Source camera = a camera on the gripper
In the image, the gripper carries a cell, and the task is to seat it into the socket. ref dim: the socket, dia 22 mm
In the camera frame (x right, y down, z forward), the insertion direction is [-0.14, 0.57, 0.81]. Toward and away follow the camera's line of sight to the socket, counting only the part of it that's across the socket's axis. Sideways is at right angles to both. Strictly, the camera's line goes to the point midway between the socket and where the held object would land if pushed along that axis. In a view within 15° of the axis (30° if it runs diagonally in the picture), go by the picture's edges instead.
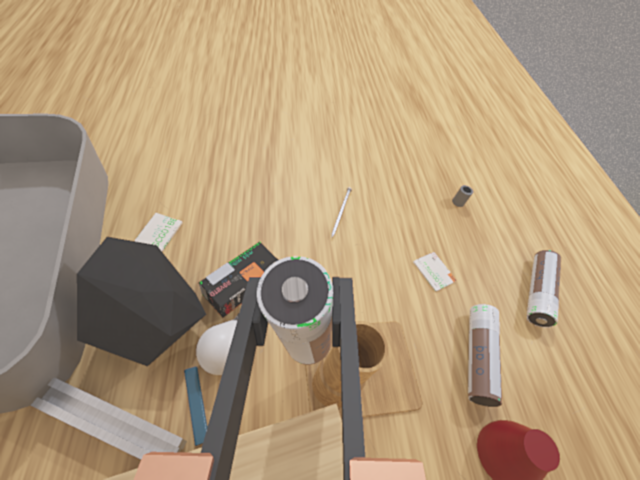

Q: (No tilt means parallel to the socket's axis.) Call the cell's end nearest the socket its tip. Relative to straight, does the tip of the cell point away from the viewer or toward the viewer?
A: away
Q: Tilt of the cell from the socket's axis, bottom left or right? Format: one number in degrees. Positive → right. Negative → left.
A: 4
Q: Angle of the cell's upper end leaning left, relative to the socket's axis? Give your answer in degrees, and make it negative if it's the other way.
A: 4
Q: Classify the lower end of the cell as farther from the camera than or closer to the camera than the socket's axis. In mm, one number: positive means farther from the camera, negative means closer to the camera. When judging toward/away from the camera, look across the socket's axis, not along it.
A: -15.9
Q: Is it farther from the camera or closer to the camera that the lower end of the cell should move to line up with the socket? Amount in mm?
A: 15.9 mm farther
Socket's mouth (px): (363, 345)
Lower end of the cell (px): (308, 340)
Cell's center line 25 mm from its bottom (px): (304, 328)
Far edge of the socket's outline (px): (372, 327)
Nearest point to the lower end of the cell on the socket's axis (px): (367, 339)
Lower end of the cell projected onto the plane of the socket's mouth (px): (306, 346)
